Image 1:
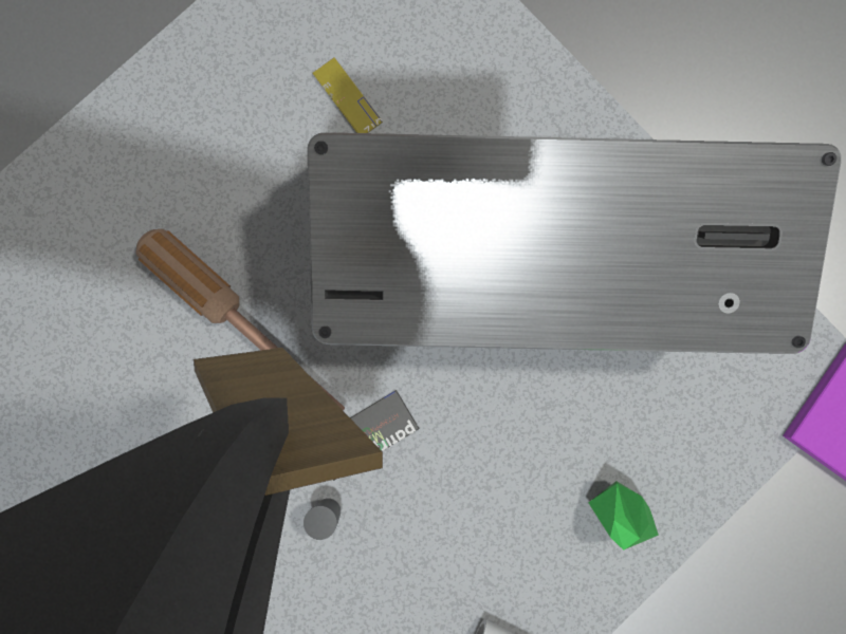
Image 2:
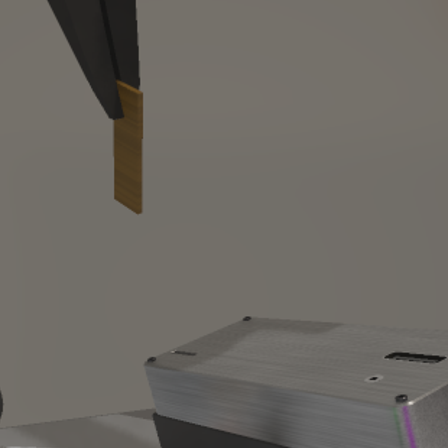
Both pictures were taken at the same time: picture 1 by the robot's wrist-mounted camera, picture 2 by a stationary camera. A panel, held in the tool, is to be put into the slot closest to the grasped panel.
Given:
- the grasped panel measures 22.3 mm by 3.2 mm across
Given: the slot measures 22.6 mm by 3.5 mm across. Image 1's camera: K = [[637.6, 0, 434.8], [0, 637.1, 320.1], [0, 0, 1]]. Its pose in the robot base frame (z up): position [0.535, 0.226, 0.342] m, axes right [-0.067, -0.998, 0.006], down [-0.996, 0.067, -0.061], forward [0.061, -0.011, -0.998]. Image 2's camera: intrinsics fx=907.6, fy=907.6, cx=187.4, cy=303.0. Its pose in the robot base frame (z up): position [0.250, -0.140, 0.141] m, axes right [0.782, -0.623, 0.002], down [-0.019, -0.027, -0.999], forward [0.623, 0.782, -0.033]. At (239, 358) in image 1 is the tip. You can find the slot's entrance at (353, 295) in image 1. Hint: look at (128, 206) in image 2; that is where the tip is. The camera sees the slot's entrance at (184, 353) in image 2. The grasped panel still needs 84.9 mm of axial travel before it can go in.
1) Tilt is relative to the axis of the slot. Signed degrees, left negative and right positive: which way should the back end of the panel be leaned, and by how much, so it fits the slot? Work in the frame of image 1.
-27°
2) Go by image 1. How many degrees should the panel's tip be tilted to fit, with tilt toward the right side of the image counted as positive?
27°
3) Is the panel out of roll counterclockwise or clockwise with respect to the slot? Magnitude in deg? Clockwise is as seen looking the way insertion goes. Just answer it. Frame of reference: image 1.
1° counterclockwise
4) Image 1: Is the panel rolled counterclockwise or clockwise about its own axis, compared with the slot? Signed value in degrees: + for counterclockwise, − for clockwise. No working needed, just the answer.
1
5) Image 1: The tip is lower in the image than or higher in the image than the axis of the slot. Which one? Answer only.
higher
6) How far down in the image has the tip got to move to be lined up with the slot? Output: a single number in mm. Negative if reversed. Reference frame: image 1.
1
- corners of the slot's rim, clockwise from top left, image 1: (324, 290), (382, 291), (382, 300), (324, 299)
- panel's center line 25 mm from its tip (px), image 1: (260, 389)
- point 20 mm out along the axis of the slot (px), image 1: (346, 306)
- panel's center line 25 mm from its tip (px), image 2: (128, 164)
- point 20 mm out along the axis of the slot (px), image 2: (175, 318)
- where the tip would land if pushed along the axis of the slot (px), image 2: (167, 350)
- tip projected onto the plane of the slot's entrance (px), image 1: (305, 292)
